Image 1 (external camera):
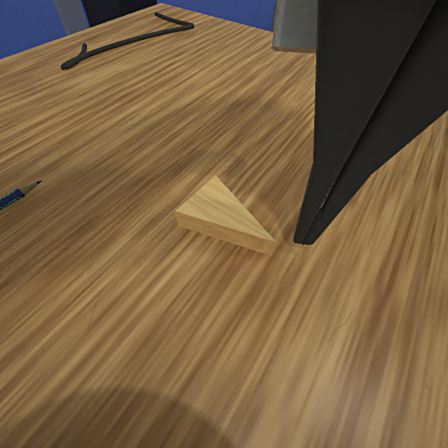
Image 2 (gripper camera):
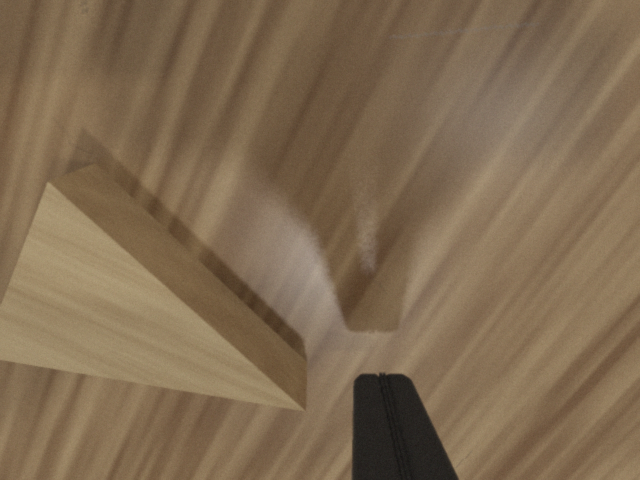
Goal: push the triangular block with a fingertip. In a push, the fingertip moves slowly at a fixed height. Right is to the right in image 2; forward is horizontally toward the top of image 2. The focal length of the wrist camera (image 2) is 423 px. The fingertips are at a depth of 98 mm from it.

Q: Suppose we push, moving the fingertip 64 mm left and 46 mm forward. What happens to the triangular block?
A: It slides, and turns counterclockwise by about 10° (seen from above).
